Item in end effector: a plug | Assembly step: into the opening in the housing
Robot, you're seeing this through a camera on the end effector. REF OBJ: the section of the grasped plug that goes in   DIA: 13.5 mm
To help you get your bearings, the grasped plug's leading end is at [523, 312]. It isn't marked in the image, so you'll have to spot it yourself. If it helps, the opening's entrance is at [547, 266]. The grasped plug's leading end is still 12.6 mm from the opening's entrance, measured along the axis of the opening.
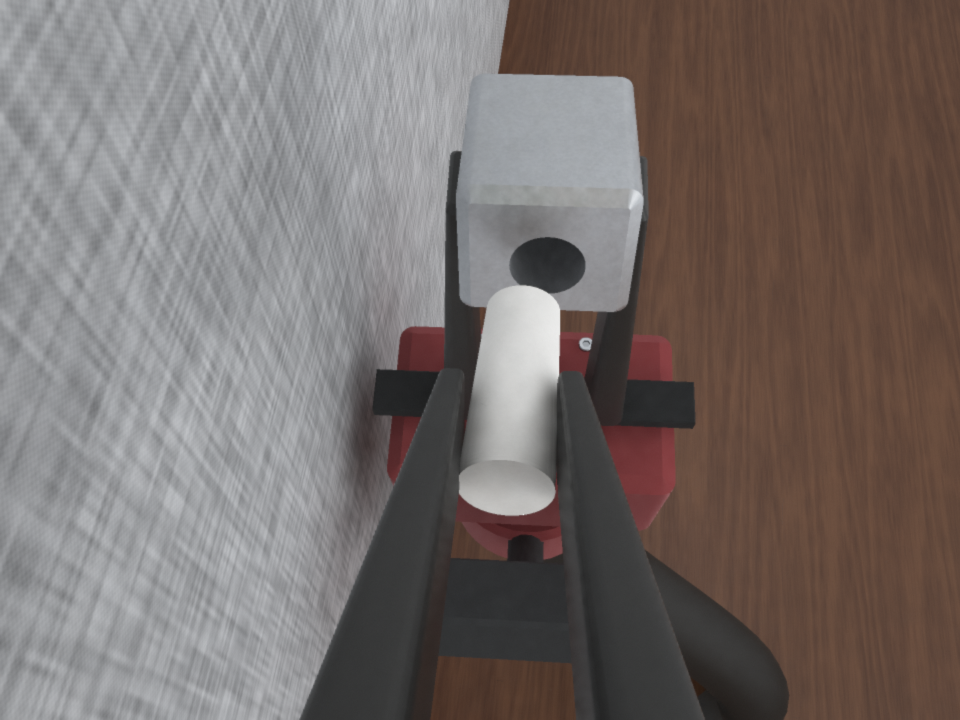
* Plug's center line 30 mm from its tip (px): [508, 456]
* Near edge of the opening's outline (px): [548, 237]
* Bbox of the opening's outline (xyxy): [509, 237, 585, 293]

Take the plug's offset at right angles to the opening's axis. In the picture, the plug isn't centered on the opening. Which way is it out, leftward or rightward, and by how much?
Leftward, 3.9 mm

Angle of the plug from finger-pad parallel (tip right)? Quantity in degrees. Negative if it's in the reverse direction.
4

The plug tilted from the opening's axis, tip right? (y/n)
Yes

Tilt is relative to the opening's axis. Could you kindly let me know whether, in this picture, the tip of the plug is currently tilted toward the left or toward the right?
The tip is tilted toward the right.
